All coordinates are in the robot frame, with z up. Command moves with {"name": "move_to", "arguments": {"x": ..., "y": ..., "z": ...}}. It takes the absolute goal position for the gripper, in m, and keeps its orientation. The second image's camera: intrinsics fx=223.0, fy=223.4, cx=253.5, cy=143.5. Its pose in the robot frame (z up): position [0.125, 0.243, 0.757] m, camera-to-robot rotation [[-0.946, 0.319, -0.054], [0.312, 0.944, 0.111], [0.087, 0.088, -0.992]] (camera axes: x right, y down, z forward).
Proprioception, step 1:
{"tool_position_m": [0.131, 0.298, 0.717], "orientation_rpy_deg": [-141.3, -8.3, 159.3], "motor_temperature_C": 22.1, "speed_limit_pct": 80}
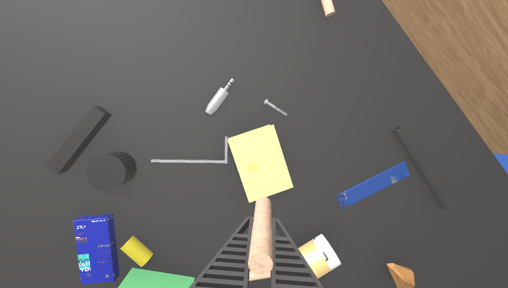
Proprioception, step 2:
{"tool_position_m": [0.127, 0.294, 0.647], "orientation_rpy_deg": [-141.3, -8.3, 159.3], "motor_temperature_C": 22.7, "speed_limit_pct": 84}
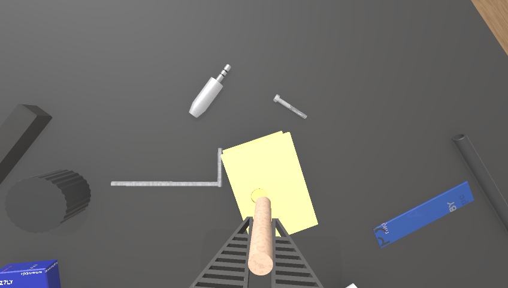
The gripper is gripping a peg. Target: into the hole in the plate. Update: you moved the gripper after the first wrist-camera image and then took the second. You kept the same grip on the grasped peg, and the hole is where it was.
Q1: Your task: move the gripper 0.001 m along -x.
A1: {"name": "move_to", "arguments": {"x": 0.126, "y": 0.294, "z": 0.647}}
